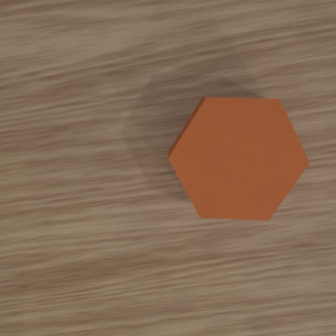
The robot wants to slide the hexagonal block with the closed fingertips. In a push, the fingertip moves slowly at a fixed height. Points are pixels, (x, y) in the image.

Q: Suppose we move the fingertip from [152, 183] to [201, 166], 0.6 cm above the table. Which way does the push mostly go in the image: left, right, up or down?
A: right

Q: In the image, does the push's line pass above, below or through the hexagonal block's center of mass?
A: Through it

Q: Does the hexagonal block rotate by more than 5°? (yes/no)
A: no
